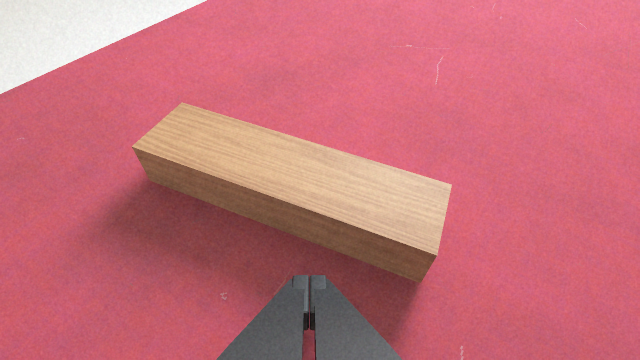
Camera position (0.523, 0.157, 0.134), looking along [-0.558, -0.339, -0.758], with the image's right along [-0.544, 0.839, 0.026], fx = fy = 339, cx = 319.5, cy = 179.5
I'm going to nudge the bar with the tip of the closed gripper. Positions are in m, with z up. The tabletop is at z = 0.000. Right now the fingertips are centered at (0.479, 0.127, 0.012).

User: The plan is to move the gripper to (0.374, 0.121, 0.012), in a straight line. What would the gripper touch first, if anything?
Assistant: The bar

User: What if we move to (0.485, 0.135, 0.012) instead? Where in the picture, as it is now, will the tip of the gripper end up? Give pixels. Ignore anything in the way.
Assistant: (319, 309)

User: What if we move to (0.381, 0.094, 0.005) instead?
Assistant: (356, 125)

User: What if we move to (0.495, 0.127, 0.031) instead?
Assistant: (279, 299)
